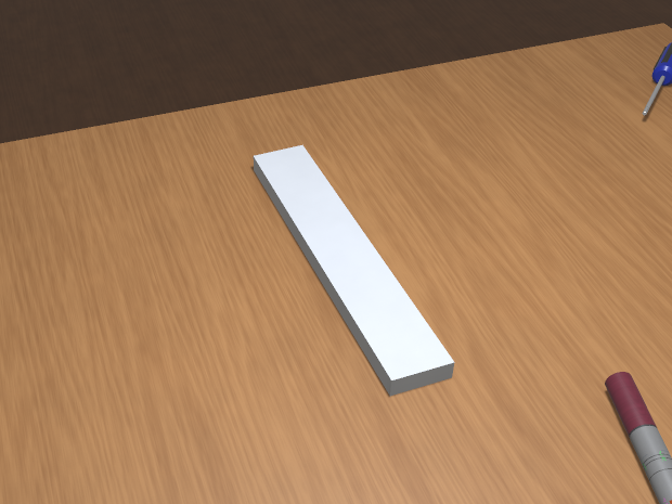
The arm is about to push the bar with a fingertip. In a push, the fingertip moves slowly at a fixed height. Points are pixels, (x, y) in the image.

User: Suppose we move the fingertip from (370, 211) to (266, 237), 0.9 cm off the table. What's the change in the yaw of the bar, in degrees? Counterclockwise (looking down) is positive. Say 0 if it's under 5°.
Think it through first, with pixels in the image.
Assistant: In the image, it goes mostly left.
The center of mass is at (340, 253).
The push's line passes above the center of mass.
Pushing left, above the center of mass, turns it counterclockwise.
Answer: 34
